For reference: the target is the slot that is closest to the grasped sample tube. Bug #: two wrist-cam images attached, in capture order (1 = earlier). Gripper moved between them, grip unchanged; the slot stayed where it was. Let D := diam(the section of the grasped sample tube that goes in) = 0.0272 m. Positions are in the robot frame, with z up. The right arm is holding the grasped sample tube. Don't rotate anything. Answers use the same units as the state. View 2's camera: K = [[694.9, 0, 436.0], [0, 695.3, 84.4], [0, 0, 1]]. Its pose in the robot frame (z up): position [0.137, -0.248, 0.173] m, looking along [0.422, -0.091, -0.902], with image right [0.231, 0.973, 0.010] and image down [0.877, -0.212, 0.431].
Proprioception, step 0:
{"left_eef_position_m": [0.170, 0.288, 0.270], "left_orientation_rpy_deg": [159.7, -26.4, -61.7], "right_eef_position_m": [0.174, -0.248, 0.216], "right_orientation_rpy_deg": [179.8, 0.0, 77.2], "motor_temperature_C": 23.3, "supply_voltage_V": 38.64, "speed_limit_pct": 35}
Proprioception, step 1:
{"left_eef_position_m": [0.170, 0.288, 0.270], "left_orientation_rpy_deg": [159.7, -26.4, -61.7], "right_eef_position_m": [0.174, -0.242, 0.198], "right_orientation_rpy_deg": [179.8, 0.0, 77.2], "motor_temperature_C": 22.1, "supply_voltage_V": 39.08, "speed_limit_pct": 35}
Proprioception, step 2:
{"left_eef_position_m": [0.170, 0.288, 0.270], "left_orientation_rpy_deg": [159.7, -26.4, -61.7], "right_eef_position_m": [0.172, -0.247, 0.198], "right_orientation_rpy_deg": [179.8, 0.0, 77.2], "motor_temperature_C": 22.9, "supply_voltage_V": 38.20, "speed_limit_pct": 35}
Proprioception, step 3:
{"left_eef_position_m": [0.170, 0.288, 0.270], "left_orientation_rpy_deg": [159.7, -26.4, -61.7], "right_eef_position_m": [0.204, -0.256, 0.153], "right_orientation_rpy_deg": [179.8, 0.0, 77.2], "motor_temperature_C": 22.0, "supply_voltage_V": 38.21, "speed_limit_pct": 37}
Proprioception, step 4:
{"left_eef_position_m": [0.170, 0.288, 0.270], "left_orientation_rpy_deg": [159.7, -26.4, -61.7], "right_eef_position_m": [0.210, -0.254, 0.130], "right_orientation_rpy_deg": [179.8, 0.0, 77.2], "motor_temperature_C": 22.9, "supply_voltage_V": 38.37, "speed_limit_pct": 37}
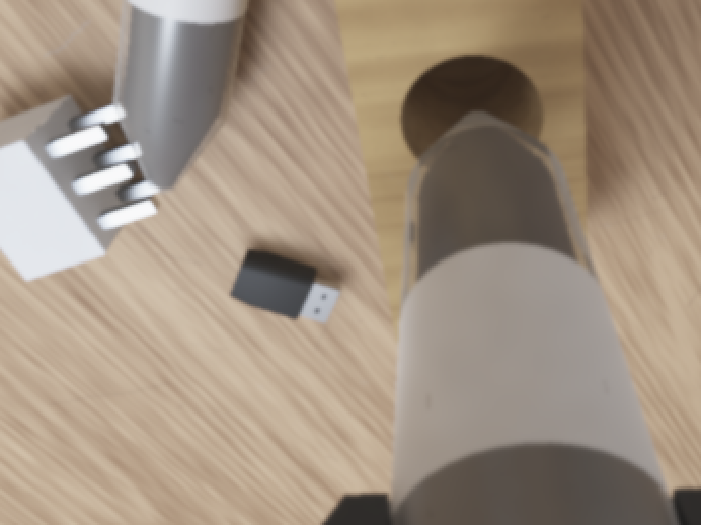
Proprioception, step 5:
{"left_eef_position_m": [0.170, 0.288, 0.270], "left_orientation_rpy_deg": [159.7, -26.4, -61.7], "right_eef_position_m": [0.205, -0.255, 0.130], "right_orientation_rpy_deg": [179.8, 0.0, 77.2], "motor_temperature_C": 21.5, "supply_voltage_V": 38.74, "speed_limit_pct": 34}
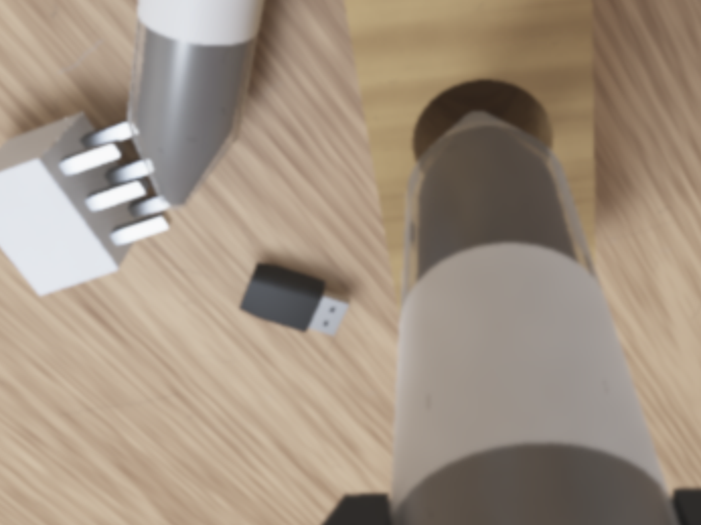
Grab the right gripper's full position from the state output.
[0.205, -0.255, 0.130]
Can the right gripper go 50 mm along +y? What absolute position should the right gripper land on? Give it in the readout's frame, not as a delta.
[0.205, -0.205, 0.130]
